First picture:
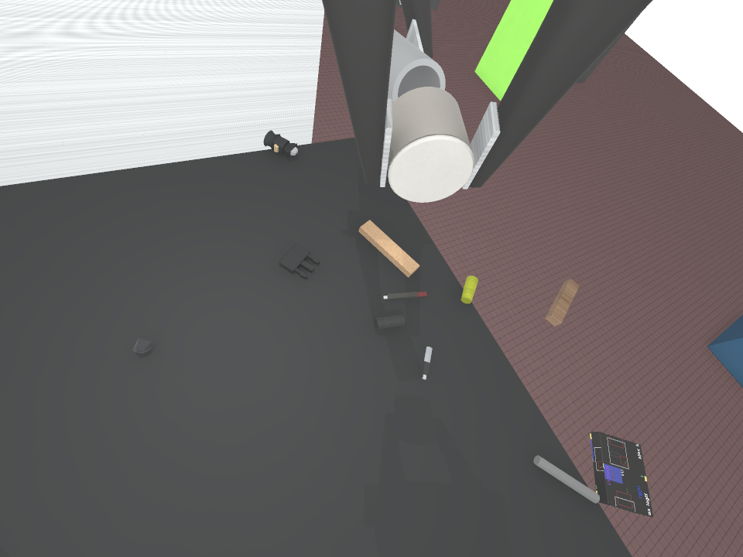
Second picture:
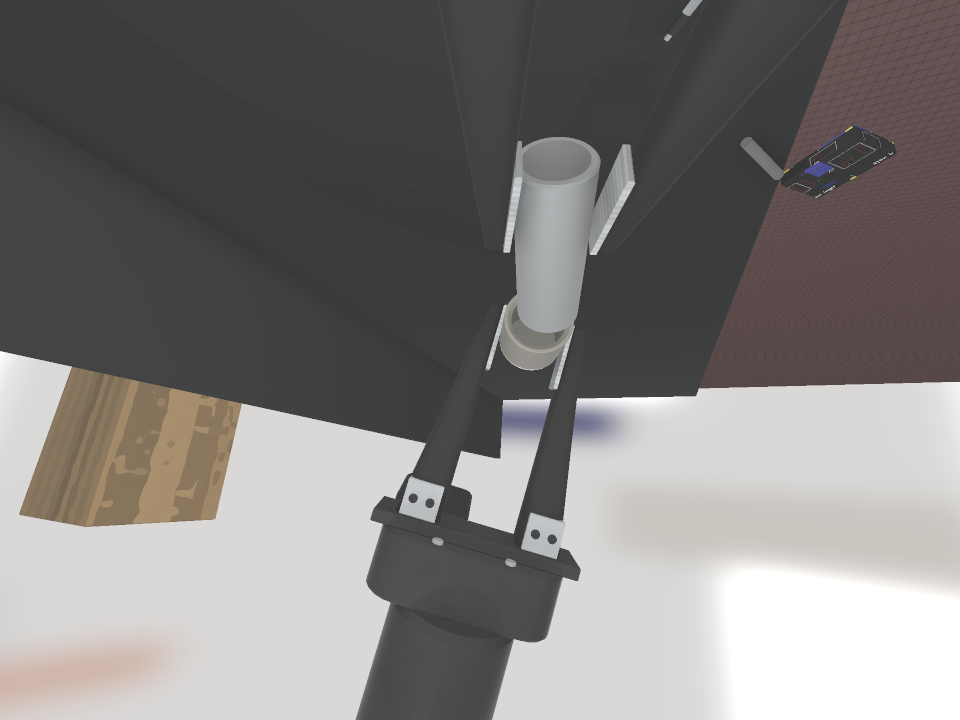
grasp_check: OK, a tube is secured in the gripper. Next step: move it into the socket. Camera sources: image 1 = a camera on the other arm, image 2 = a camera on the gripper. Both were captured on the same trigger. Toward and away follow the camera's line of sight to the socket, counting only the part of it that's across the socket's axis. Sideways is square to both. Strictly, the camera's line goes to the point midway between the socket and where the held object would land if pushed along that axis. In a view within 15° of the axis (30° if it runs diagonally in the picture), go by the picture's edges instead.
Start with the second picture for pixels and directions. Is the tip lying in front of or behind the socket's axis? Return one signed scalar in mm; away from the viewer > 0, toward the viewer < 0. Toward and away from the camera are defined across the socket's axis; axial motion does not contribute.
-2.8

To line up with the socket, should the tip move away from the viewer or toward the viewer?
away

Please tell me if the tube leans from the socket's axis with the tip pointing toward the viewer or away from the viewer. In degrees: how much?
toward, 11°

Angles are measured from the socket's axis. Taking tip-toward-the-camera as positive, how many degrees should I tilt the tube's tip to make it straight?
-11 degrees

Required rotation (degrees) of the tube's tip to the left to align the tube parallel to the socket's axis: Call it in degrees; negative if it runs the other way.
13

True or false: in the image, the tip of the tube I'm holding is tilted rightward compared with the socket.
True

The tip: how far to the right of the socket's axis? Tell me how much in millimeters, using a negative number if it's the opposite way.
1.5

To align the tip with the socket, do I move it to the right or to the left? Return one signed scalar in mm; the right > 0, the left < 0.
-1.5
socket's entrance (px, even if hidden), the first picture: (421, 124)
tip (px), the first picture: (419, 91)
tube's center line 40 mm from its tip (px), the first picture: (392, 63)
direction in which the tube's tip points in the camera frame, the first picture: [0.25, 0.73, -0.63]
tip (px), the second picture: (547, 308)
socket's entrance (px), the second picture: (539, 319)
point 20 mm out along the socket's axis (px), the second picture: (547, 300)
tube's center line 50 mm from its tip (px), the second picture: (553, 204)
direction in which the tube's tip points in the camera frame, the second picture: [0.10, 0.54, 0.84]
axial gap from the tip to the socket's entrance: 18.2 mm
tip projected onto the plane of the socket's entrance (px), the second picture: (540, 325)
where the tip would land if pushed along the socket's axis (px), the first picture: (424, 118)

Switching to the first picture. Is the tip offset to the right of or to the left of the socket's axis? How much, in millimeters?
right, 2.0 mm
